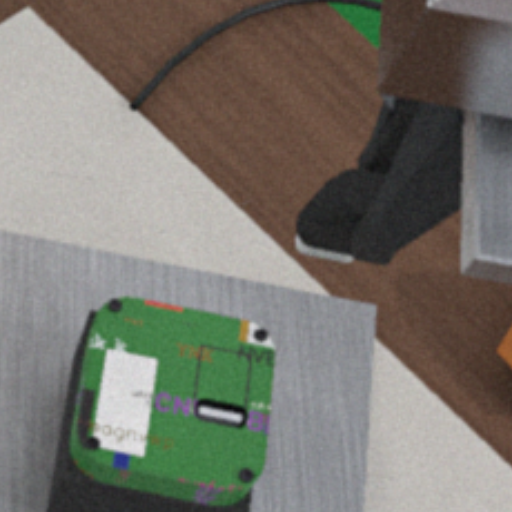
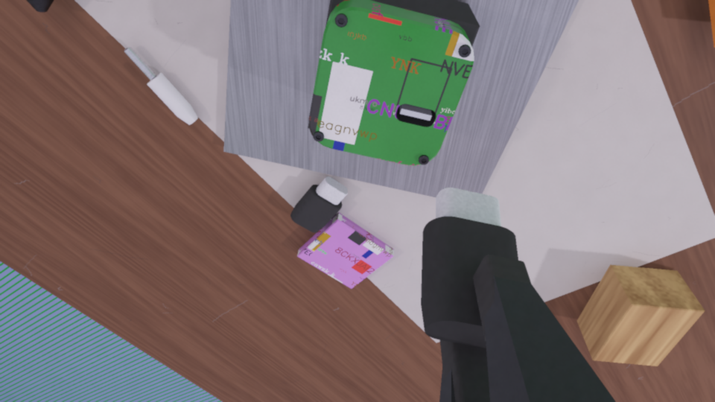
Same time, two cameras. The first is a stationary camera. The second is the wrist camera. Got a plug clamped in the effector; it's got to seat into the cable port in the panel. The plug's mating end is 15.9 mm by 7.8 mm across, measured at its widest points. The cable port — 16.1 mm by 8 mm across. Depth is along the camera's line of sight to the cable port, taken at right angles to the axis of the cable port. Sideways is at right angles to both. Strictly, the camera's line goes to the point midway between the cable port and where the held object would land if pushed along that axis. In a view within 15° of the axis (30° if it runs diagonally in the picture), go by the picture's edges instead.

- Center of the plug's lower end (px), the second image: (467, 200)
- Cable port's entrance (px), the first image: (221, 413)
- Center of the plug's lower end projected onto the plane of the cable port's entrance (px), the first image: (243, 373)
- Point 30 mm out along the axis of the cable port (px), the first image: (250, 367)
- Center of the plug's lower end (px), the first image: (326, 244)

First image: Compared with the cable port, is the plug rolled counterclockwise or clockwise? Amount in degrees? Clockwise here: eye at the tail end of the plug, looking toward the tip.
0 degrees
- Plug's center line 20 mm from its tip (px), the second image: (470, 269)
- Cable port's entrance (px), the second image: (415, 115)

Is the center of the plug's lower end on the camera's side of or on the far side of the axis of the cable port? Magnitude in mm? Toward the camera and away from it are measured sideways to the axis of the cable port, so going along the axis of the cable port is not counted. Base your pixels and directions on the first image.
16.0 mm to the far side

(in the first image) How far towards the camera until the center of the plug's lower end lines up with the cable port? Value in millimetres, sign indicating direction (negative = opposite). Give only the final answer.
16.0
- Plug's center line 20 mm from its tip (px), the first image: (353, 218)
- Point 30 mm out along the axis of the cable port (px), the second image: (419, 155)
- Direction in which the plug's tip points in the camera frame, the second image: [0.11, -0.79, 0.60]
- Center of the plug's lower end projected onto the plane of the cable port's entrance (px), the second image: (441, 84)

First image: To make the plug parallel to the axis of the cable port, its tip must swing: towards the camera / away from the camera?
Towards

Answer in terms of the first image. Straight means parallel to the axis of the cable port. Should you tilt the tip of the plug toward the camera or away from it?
toward
